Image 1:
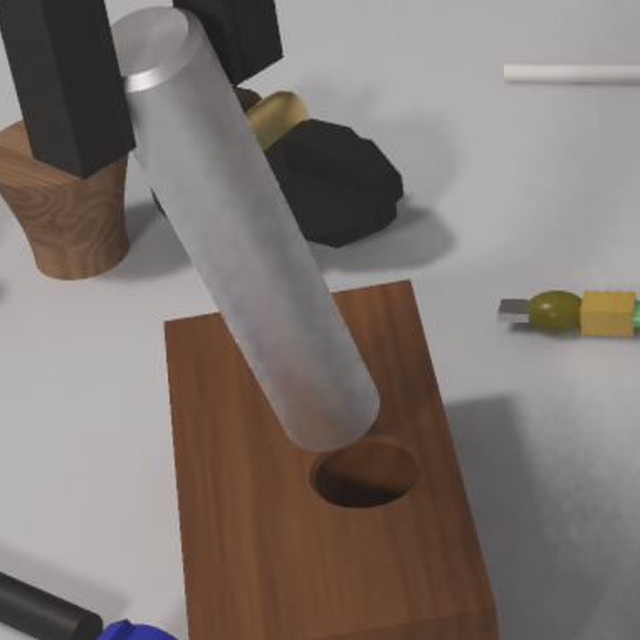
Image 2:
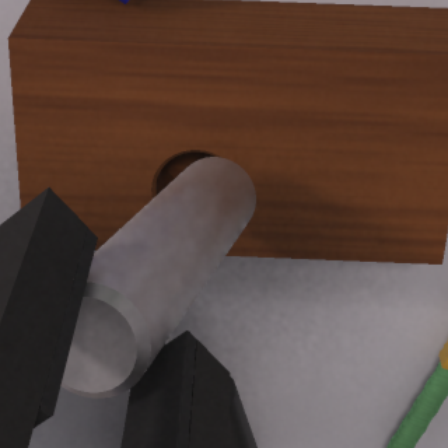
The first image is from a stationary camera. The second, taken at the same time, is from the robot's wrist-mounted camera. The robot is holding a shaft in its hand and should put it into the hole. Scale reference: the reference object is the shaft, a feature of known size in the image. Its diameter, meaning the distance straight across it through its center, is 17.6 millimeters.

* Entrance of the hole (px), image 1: (365, 470)
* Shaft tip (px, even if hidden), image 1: (334, 417)
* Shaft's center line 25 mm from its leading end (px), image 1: (287, 325)
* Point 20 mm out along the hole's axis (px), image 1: (351, 381)
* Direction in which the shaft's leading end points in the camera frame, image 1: [0.29, 0.60, 0.75]
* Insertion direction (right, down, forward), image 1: [0.11, 0.77, 0.62]
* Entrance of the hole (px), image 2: (196, 191)
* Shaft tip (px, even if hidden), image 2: (217, 195)
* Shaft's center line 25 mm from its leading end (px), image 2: (190, 226)
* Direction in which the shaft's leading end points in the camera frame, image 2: [0.21, -0.33, 0.92]
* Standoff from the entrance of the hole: 0.94 cm
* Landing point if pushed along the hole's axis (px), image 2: (218, 176)
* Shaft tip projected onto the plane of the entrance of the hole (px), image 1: (341, 458)
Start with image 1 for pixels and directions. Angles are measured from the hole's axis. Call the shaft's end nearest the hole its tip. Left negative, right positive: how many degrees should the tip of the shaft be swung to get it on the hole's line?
-12°
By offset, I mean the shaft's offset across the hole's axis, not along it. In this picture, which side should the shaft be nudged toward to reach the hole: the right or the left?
It should be nudged toward the right.
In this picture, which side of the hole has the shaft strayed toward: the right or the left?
It has strayed toward the left.
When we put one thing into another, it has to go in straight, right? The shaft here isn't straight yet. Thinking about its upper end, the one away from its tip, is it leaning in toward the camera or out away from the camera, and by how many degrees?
In toward the camera, 11 degrees.
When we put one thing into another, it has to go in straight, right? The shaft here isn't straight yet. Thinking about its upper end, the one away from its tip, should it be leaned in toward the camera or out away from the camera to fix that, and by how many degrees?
Out away from the camera, 11 degrees.
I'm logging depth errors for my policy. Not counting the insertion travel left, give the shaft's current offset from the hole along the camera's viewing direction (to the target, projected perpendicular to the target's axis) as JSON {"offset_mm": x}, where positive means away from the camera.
{"offset_mm": 4.7}
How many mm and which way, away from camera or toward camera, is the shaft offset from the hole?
4.7 mm away from the camera.
